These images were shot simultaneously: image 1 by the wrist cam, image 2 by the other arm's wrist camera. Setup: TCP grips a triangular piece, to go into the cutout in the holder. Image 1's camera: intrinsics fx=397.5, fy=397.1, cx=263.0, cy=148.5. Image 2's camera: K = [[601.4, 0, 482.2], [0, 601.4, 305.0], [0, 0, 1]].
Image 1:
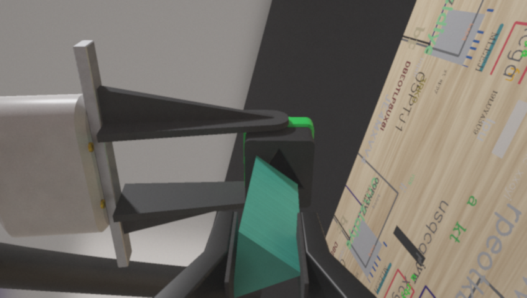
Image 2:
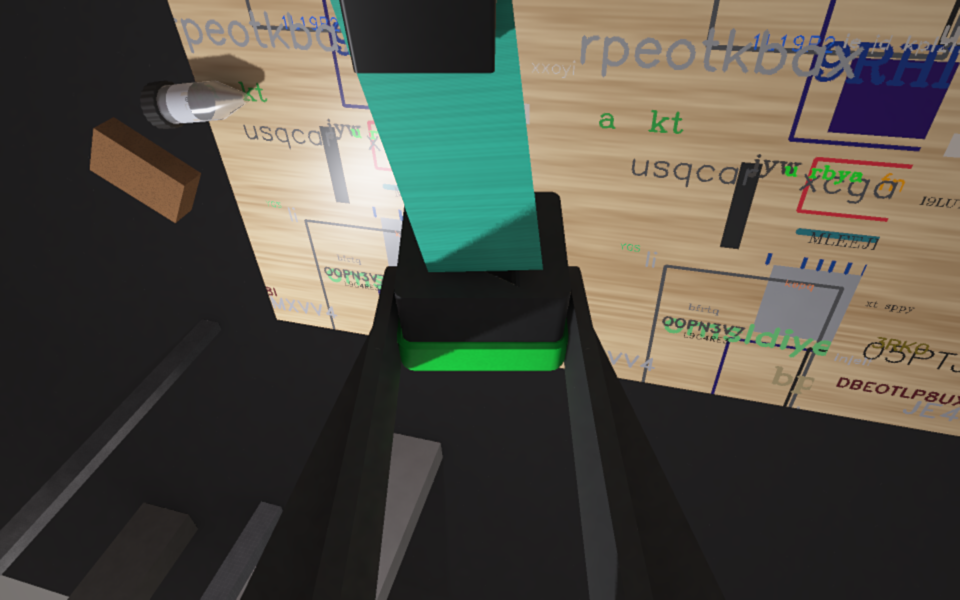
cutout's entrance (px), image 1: (278, 175)
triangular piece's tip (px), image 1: (268, 181)
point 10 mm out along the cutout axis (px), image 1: (279, 185)
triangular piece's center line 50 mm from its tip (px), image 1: (262, 228)
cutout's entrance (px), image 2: (482, 240)
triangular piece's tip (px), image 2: (487, 245)
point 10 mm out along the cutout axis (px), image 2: (482, 210)
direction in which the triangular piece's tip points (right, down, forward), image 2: [0.15, 0.57, 0.81]
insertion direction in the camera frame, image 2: [0.00, 0.61, 0.79]
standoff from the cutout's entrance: 4 mm
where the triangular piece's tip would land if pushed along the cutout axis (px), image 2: (487, 256)
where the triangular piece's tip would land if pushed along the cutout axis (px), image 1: (268, 177)

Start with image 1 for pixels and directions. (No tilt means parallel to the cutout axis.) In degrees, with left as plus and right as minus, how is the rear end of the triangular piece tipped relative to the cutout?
+2°

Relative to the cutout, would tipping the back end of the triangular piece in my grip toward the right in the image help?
Yes

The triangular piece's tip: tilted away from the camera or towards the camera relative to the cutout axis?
away

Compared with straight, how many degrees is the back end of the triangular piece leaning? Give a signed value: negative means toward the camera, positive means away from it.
-9°

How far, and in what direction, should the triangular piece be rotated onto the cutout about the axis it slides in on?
25 degrees clockwise

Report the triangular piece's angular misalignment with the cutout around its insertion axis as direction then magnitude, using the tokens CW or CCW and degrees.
CCW 25

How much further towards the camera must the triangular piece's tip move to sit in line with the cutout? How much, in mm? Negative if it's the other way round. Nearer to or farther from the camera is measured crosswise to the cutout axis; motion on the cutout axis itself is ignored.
1

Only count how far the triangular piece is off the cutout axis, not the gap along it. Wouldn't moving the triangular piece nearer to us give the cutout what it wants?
Yes

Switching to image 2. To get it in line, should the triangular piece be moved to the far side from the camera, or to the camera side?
To the far side from the camera, 5 mm.

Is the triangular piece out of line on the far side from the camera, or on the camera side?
On the camera side, 5 mm.

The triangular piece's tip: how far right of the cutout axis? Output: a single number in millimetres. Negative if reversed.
1

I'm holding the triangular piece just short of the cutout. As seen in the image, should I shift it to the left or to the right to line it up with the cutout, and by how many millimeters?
To the left, 1 mm
